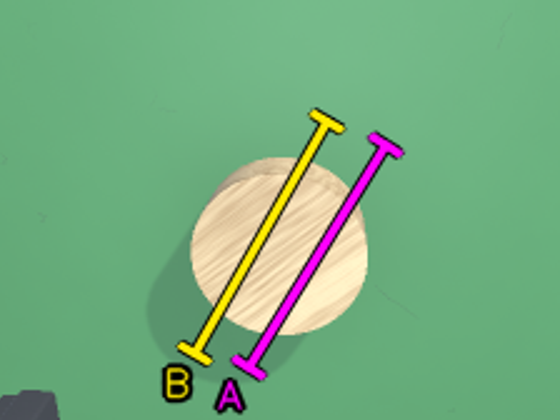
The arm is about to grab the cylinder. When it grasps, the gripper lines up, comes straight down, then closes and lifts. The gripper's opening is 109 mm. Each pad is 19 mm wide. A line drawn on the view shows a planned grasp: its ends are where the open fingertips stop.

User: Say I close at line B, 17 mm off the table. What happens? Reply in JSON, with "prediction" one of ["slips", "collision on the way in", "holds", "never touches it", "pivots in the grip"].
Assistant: {"prediction": "holds"}
